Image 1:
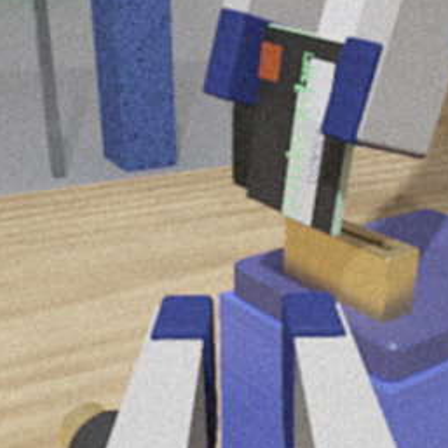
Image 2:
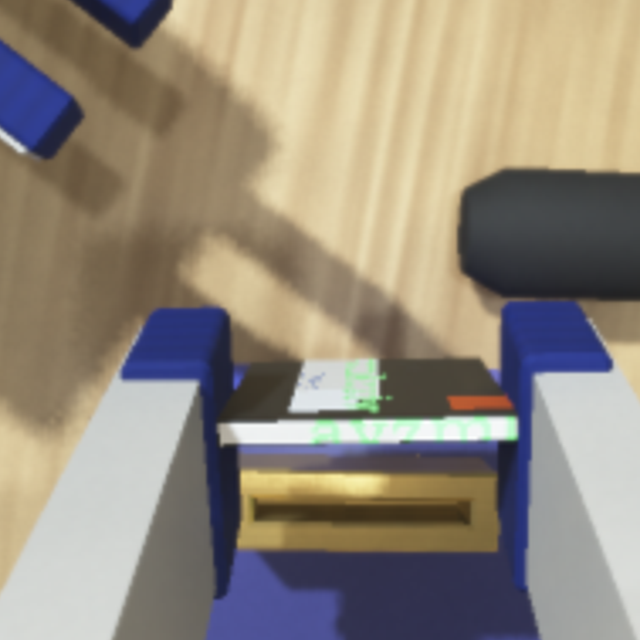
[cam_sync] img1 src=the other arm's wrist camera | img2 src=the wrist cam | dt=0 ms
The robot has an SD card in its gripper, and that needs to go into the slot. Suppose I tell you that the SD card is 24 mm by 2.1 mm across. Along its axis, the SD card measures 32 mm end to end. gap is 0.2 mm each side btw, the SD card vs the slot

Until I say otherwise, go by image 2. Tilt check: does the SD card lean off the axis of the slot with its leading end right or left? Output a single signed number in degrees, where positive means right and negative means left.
+3
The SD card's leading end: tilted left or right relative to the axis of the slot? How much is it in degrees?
3° right
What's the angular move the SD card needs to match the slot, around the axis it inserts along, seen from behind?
3 degrees clockwise
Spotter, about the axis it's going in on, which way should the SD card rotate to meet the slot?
Clockwise
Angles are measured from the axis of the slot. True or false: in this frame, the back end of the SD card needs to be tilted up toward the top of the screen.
True
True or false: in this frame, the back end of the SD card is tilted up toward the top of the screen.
False
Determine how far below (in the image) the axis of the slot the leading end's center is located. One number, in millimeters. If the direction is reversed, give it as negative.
-16
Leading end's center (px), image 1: (290, 215)
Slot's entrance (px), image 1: (349, 231)
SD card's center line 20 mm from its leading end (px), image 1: (305, 107)
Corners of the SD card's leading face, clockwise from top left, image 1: (245, 197), (253, 196), (339, 235), (330, 236)
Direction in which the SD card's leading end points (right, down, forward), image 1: [-0.12, 0.88, 0.46]
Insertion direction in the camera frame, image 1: [-0.02, 0.87, 0.49]
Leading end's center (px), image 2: (366, 369)
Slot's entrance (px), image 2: (362, 512)
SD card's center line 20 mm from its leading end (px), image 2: (367, 403)
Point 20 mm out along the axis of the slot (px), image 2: (373, 549)
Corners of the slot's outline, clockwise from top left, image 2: (253, 498), (471, 502), (470, 524), (253, 521)
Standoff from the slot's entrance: 7 mm
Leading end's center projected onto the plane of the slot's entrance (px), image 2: (363, 365)
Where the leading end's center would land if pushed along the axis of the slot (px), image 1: (289, 248)
